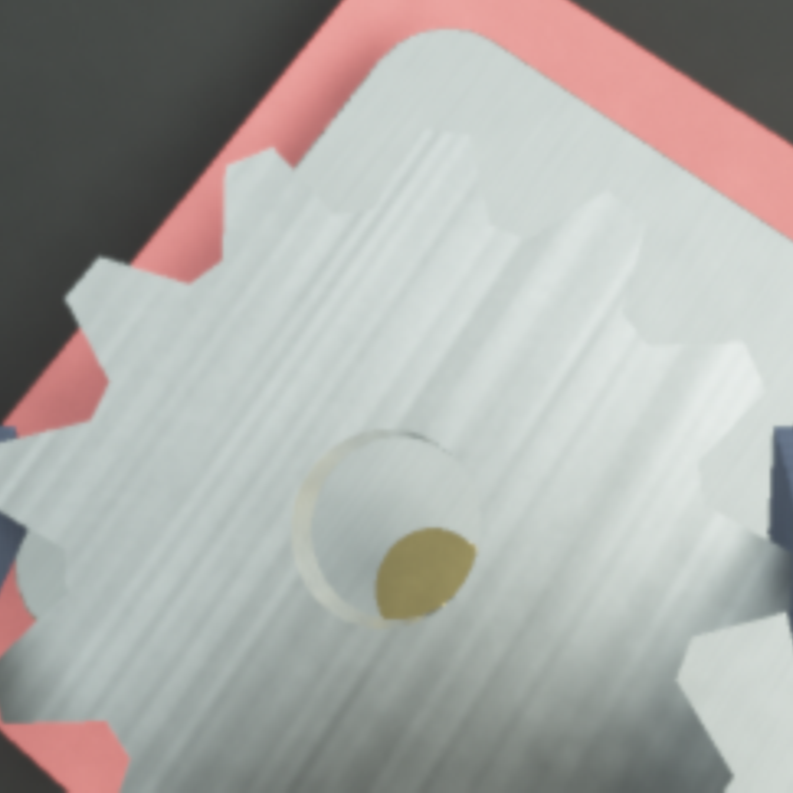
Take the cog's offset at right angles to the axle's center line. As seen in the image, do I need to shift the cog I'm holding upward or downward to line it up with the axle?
downward

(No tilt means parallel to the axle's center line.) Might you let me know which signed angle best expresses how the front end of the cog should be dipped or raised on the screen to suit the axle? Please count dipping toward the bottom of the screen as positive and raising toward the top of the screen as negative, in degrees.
+3.9°

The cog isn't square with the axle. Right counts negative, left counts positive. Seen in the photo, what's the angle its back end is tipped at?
-3.6°

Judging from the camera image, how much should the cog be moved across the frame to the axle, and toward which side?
1.7 mm toward the left
